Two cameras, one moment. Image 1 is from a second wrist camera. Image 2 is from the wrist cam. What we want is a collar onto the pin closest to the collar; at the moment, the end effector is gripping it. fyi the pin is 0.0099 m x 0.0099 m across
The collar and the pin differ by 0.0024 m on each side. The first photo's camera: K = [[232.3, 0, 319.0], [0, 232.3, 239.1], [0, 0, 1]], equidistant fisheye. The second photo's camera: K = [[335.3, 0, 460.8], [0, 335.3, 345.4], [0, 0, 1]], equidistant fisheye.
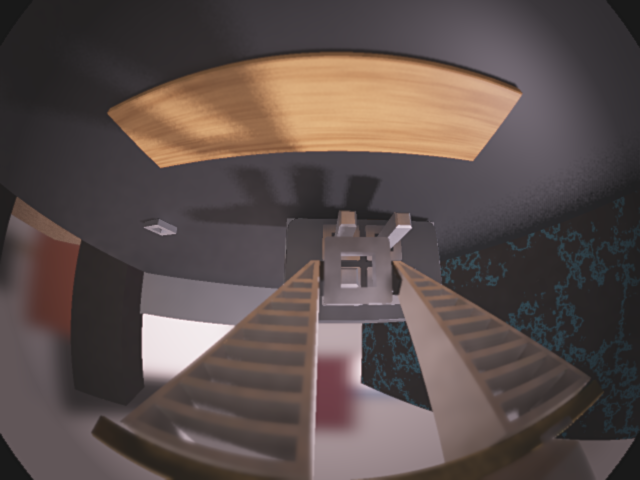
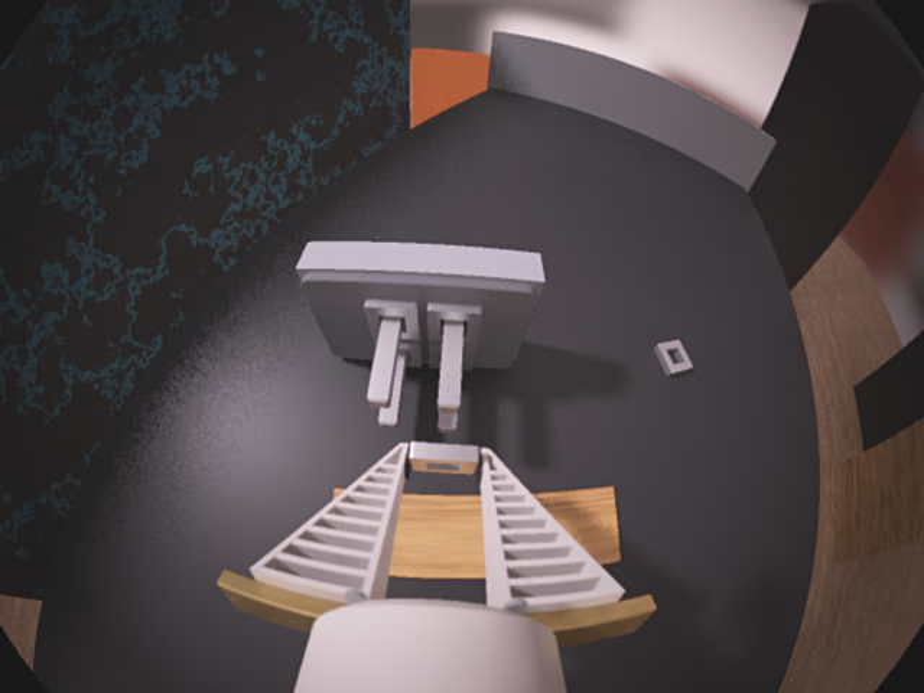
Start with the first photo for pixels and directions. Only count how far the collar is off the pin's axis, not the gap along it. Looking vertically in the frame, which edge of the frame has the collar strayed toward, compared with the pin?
The bottom edge
